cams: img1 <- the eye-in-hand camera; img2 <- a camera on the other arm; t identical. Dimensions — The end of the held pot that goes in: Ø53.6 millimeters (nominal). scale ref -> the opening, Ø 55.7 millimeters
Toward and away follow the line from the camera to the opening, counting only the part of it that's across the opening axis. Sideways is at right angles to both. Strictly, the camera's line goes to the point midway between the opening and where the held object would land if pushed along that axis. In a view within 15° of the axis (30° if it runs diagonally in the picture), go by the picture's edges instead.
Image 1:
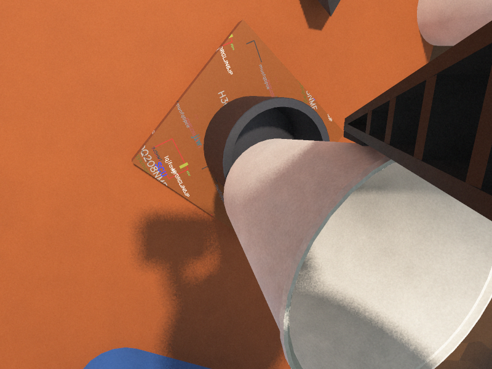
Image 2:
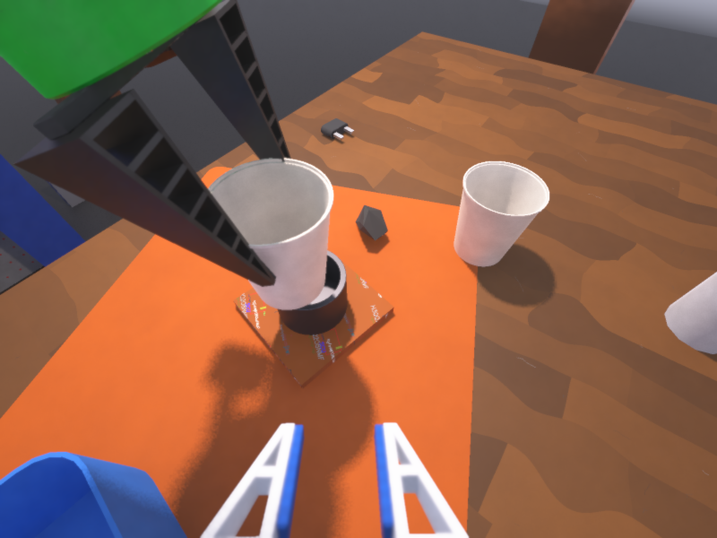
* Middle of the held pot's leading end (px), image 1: [273, 190]
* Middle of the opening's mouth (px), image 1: [280, 159]
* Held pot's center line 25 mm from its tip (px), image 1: [298, 207]
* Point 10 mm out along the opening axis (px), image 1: [289, 163]
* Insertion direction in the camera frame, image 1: [-0.35, -0.28, 0.89]
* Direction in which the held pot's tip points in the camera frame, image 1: [-0.35, -0.28, 0.89]
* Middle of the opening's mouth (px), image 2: [307, 276]
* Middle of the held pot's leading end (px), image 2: [291, 280]
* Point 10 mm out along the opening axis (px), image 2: [306, 269]
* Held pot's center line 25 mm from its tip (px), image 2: [285, 260]
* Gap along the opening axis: 11.5 mm
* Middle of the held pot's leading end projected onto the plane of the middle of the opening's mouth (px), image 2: [293, 288]
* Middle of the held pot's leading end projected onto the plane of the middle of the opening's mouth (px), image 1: [264, 184]
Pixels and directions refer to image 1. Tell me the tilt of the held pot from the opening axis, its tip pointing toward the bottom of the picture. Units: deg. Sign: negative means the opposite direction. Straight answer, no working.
0
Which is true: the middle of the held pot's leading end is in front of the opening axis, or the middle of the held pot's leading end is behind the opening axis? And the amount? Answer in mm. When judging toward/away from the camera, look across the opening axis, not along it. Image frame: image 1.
In front, 0.8 mm
